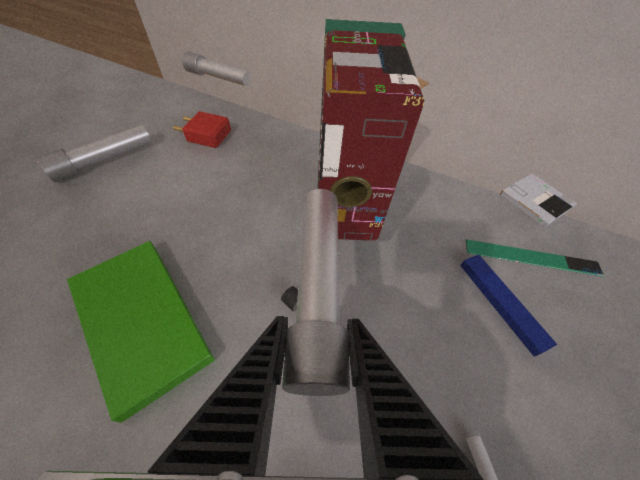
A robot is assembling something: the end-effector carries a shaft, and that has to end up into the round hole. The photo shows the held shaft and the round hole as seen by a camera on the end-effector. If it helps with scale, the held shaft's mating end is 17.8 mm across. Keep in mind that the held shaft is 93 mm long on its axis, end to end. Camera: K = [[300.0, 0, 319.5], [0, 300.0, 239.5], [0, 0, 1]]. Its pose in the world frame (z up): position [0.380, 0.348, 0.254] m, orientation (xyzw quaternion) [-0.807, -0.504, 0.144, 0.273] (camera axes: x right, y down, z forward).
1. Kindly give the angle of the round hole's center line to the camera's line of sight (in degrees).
45.4
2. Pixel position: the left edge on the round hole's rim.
[333, 194]
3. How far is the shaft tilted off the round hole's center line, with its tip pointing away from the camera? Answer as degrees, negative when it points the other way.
0.0
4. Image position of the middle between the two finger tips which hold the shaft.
[317, 323]
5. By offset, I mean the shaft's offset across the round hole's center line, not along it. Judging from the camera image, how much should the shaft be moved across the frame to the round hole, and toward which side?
16.5 mm toward the right
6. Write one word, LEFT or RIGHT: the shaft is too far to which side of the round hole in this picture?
LEFT
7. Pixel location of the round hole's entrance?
[350, 193]
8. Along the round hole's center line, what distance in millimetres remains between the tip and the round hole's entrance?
7.0 mm
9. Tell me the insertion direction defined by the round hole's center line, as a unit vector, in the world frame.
[-0.88, 0.47, 0.00]
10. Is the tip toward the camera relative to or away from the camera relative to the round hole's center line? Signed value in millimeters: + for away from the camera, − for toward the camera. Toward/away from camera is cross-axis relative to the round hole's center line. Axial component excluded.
-2.2
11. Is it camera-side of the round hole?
Yes.
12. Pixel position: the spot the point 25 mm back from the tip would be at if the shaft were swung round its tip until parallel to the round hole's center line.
[319, 238]
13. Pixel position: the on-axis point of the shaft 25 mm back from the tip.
[319, 238]
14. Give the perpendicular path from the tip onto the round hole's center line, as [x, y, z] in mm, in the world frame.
[7.8, 14.7, -0.6]
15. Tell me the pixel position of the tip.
[320, 200]
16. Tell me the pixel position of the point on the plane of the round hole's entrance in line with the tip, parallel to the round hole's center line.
[321, 191]
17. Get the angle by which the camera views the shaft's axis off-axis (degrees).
46.6
